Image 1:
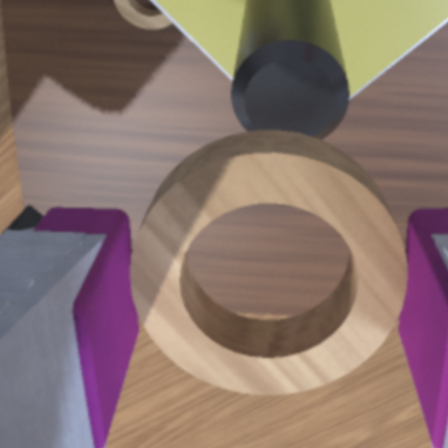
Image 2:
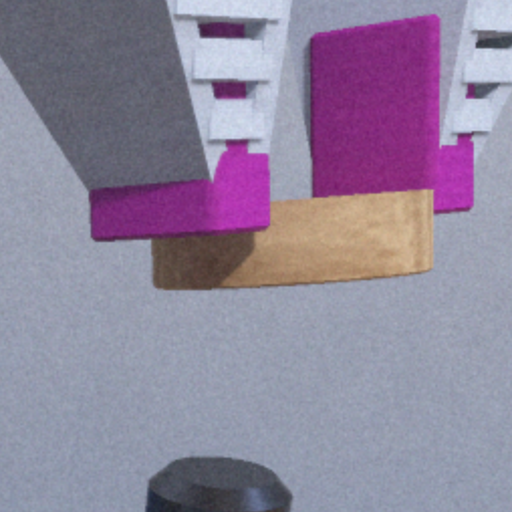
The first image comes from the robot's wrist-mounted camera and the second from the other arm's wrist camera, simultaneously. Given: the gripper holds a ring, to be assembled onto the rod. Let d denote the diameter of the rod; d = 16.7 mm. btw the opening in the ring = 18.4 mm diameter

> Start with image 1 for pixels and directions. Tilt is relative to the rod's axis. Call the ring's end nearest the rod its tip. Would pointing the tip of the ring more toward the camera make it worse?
No
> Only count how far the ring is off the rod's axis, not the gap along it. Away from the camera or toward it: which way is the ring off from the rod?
away
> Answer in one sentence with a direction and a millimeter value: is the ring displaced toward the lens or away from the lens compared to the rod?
It is displaced 7.5 mm away from the lens.
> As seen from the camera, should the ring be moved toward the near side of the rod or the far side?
near
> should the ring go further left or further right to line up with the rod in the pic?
further right
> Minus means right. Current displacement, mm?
2.6 mm
